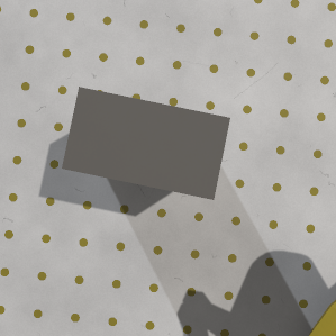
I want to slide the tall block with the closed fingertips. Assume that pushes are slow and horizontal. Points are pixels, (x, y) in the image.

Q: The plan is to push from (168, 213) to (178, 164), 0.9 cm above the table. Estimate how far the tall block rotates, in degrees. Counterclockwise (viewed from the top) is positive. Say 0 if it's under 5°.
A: 24
